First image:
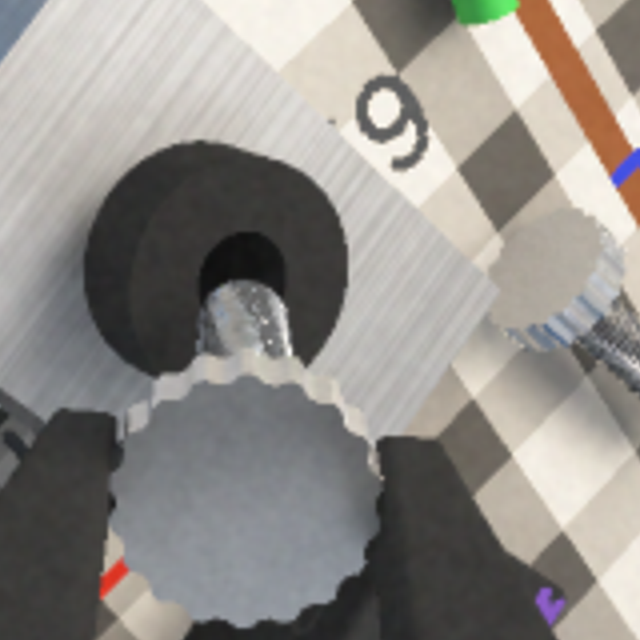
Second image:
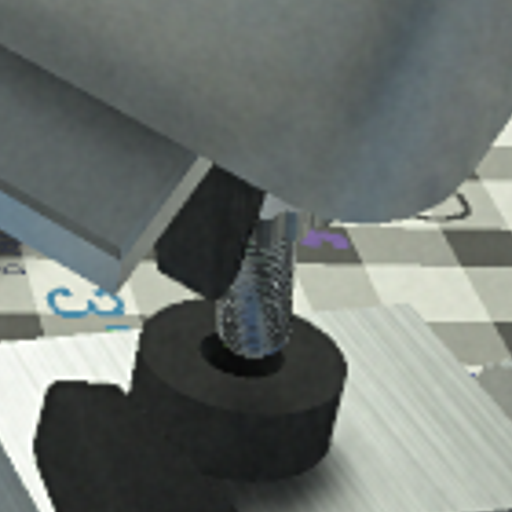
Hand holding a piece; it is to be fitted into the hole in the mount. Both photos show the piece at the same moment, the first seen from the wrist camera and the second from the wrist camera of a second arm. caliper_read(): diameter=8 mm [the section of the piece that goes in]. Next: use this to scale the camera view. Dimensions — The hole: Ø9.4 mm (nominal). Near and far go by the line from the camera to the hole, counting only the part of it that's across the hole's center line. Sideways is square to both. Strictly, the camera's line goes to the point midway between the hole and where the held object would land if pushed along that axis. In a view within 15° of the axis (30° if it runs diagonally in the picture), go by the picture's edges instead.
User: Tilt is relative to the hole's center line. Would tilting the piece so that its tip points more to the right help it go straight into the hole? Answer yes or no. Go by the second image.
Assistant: no
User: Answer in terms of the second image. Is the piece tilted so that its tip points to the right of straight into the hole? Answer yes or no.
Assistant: yes
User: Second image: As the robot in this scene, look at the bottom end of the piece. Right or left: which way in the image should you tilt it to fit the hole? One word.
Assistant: left
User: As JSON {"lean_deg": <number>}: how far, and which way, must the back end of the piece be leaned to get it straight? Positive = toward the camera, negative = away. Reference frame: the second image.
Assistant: {"lean_deg": -30}
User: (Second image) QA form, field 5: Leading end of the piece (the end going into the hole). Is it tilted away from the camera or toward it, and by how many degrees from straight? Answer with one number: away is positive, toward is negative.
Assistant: 30°
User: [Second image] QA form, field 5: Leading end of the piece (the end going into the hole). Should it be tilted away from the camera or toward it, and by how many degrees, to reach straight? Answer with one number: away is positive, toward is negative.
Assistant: -30°
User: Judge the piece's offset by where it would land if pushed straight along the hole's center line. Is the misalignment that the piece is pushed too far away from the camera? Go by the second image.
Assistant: No
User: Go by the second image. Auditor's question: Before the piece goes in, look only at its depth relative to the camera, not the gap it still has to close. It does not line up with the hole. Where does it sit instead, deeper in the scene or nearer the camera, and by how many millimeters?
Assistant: Nearer the camera, 4 mm
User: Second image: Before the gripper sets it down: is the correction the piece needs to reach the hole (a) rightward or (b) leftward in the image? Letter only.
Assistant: b
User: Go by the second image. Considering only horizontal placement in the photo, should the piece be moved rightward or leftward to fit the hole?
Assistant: It should be moved leftward.
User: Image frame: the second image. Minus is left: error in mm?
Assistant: 1 mm
